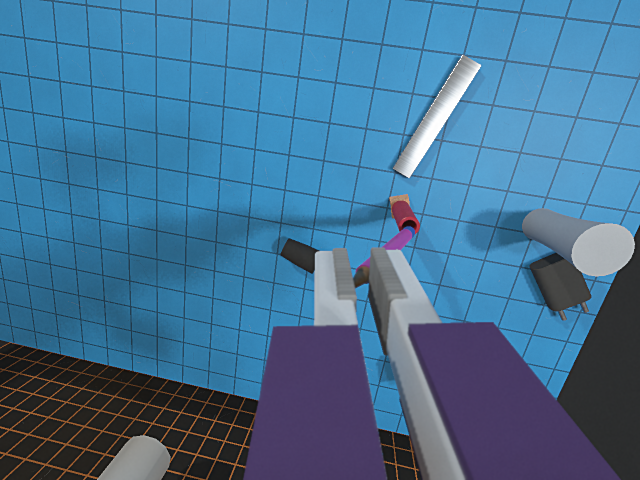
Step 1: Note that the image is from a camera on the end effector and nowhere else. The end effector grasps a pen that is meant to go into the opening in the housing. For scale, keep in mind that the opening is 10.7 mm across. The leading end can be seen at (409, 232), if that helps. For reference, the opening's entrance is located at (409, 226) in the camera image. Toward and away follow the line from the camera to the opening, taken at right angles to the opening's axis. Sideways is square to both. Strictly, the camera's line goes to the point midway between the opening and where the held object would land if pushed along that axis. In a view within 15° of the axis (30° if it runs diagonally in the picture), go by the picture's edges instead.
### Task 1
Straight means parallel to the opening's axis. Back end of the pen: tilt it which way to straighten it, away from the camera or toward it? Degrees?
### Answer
Away from the camera, 16°
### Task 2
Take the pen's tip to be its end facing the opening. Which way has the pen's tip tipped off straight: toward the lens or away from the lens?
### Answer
Away from the lens, by 16°.
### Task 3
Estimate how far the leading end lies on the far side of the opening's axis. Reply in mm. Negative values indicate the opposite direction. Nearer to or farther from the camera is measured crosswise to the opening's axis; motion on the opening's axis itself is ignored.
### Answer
+2.9
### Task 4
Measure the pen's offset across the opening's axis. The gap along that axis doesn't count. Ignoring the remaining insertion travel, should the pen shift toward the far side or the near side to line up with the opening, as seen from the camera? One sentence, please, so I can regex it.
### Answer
It should shift toward the near side.
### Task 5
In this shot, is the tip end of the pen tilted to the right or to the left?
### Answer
It's tilted to the right.
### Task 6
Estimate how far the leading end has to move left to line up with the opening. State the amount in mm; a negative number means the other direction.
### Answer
-1.7
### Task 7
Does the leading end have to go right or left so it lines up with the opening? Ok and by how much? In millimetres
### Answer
Right, 1.7 mm
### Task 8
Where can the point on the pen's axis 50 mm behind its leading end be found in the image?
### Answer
(392, 247)
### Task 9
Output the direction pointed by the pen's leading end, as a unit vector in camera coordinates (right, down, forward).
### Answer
[0.45, -0.21, 0.87]
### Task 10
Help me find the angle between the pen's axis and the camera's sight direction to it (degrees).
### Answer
16°
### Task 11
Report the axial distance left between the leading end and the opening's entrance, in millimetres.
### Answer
2.4 mm
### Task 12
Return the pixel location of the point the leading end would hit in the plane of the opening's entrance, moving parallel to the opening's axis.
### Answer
(408, 231)
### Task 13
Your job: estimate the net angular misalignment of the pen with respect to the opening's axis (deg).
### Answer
22°
